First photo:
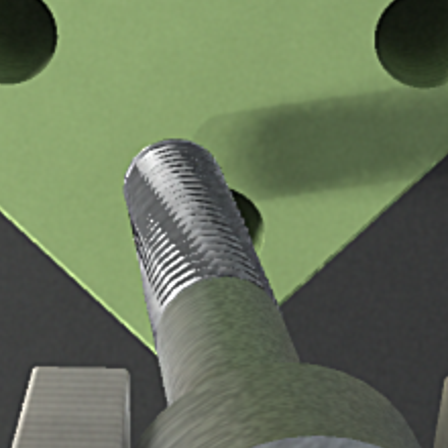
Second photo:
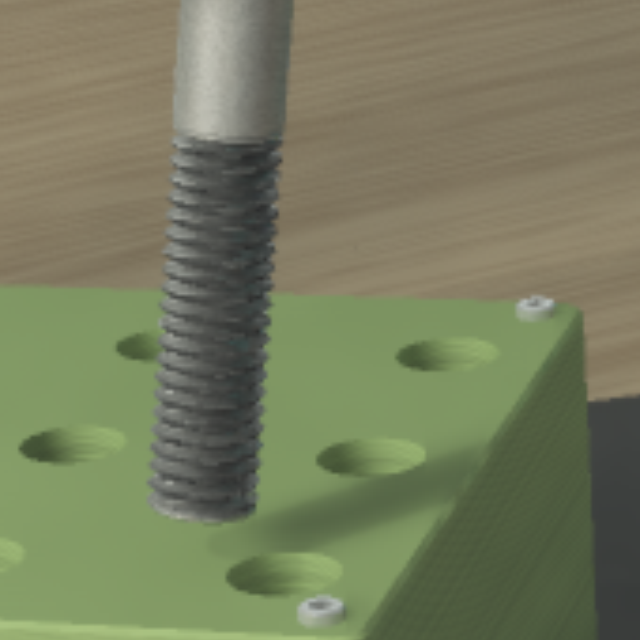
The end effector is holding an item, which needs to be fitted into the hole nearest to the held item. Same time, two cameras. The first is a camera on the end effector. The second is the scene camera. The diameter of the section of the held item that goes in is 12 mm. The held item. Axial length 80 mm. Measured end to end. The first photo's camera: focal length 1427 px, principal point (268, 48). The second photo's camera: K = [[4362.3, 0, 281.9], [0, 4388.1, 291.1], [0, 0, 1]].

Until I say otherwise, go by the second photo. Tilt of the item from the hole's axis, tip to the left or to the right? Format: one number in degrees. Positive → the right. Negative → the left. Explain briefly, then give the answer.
Tip at (202, 508)
50 mm back along its center line: (234, 40)
If it were straight, that would be at (169, 46)
The difference has a component of 65.0 px to the right
At about 9.78 px/mm, that's 65.0 / 9.78 = 6.6 mm
Its back end leans asin(6.6 / 50) = 8° that way, so its tip points to the left
=> -8
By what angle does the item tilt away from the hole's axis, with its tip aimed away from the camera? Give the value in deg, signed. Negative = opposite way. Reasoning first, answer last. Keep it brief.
If it were straight, the item would be seen about 69° from end-on
It's seen about 73° from end-on
Its back end leans 73 - 69 = 4° further from the camera, so its tip points nearer to the camera
=> -4
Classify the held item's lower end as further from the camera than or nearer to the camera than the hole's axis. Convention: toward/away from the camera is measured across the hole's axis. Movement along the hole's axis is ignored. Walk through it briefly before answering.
The second photo: tip at (202, 508), hole at (284, 573)
The first photo: tip at (173, 184), hole at (215, 233)
Let g be the gap along the axis, d the offset away from the second photo's camera, and s the offset to the right in the second photo
s ≈ -8.2 mm
In the second photo it looks 7.4 mm out along the axis: 0.93 g + 0.37 d = 7.4
In the first photo it looks -5.6 mm out along the axis: 0.36 g - 0.84 d + 0.4 s = -5.6
Solving: g = 5.9 mm, d = 5.3 mm
=> Further
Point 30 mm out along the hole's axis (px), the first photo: (210, 340)
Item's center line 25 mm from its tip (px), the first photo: (199, 267)
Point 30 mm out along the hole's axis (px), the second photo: (266, 300)
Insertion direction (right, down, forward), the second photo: [0.06, 0.95, 0.31]
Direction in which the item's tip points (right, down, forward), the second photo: [-0.07, 0.97, 0.24]
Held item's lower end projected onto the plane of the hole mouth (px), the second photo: (205, 560)
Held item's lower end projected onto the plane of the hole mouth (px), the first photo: (175, 168)
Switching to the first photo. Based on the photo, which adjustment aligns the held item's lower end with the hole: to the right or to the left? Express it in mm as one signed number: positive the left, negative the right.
-5.5
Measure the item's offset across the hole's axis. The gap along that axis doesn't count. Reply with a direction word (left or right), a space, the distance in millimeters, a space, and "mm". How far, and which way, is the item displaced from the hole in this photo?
left 5.5 mm
